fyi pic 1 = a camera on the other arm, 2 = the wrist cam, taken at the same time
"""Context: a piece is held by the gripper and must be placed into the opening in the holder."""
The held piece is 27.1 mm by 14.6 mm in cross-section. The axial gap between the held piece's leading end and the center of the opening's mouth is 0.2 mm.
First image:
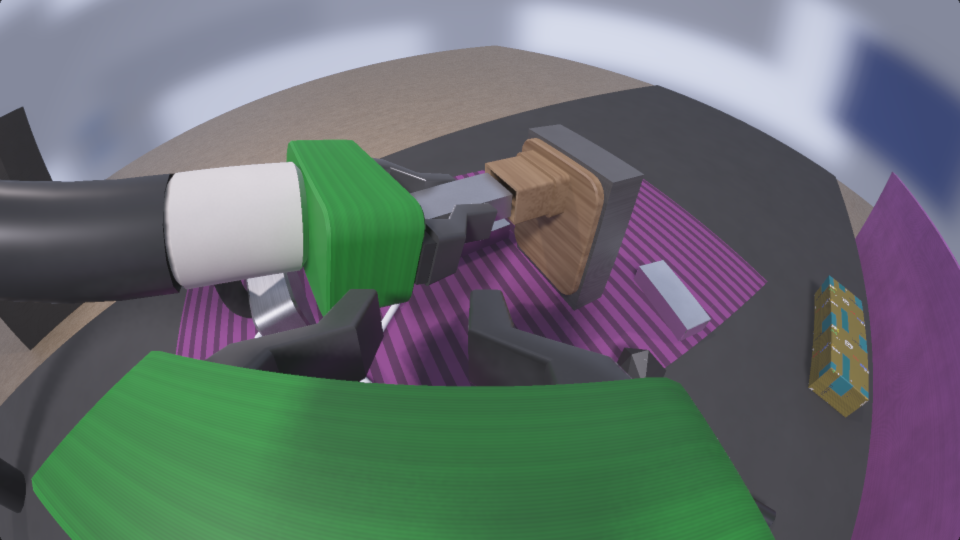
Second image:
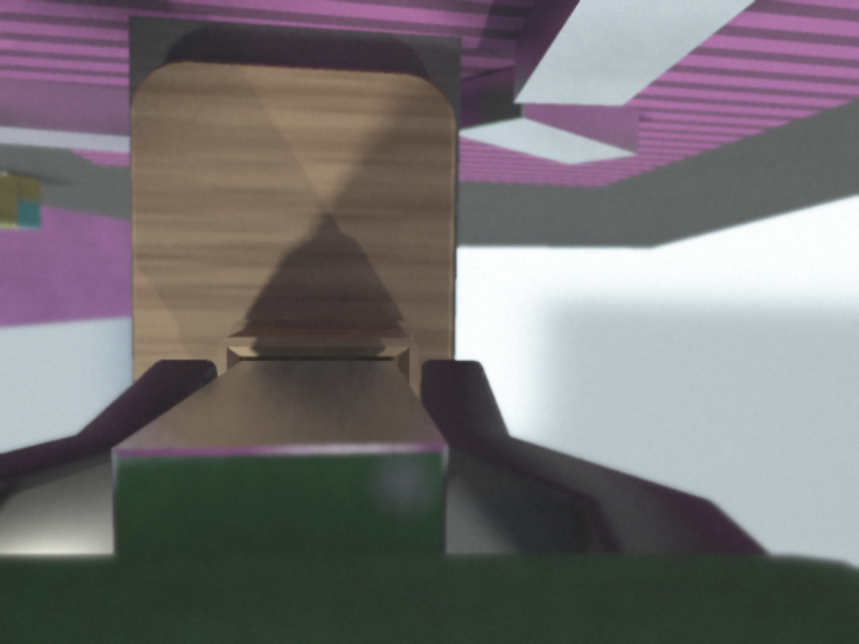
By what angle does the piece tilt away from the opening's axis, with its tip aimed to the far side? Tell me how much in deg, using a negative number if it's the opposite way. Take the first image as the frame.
0

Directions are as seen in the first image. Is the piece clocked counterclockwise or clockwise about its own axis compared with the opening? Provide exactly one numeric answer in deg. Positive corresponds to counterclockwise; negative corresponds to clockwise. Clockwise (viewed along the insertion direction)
0

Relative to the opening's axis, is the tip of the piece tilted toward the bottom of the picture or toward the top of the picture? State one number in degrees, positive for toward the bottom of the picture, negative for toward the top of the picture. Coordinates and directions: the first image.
0

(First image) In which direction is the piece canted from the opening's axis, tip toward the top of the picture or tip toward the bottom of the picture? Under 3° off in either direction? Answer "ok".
ok
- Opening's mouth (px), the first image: (499, 192)
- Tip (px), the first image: (499, 193)
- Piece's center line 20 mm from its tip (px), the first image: (468, 202)
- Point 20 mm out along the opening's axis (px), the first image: (468, 201)
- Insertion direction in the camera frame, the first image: [0.88, -0.32, 0.34]
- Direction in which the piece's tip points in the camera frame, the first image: [0.88, -0.33, 0.34]
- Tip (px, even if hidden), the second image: (318, 400)
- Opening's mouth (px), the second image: (319, 401)
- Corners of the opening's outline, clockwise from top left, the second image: (237, 357), (399, 357), (398, 444), (237, 447)
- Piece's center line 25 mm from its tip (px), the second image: (311, 430)
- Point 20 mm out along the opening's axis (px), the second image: (314, 425)
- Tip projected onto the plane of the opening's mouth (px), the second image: (318, 400)
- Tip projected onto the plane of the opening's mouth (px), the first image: (499, 193)
